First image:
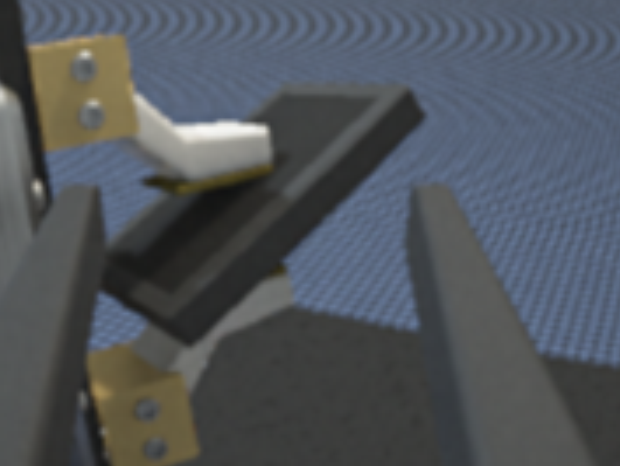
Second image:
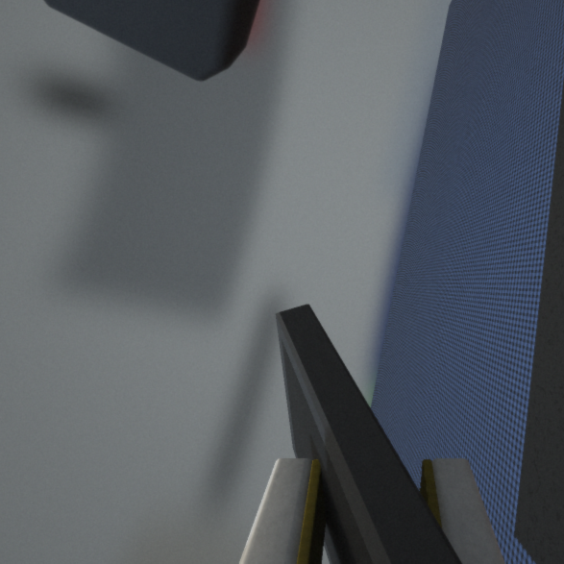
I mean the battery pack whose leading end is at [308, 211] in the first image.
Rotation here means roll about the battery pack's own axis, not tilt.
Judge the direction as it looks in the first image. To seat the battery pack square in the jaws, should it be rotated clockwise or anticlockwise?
clockwise

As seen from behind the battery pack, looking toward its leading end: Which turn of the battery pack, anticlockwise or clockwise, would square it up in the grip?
anticlockwise

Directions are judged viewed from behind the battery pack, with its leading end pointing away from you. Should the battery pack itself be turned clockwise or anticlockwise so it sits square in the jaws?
anticlockwise

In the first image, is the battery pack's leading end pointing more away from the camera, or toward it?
toward
